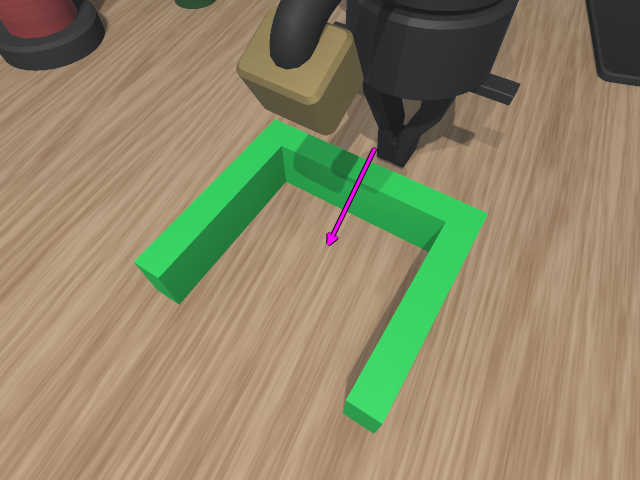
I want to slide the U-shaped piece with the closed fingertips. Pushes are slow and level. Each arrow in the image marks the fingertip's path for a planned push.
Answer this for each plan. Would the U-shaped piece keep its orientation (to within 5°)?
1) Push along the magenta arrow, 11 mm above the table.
Yes.
